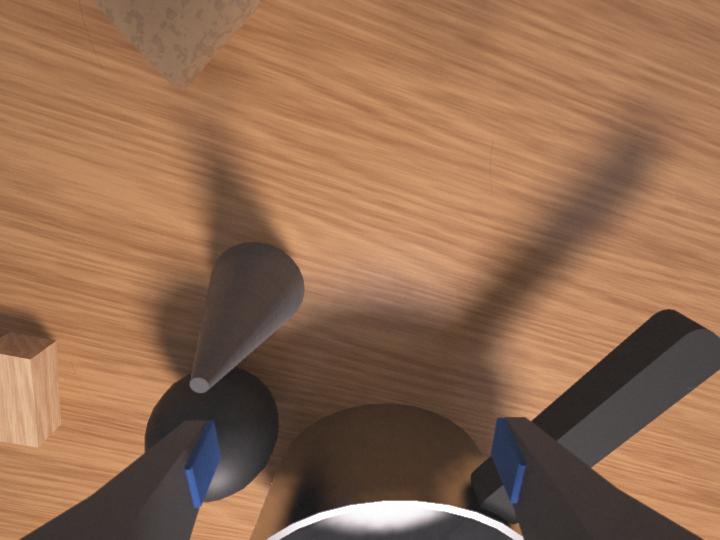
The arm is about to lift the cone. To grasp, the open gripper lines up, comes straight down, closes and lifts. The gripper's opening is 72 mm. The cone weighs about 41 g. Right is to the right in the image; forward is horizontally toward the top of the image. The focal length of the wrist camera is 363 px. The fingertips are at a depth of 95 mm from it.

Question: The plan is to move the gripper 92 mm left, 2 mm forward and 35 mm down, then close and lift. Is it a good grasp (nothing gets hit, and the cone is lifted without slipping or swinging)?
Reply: No.

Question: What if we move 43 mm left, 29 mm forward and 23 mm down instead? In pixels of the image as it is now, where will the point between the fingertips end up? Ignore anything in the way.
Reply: (207, 298)

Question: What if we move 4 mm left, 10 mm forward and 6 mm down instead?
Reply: (339, 391)

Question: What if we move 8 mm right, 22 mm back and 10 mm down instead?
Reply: (381, 464)

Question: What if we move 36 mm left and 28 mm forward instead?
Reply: (200, 347)

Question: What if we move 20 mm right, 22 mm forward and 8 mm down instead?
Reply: (431, 348)

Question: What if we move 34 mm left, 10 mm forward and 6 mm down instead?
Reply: (228, 391)

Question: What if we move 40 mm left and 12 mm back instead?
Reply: (211, 471)

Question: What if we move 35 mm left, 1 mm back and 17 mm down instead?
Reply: (242, 397)
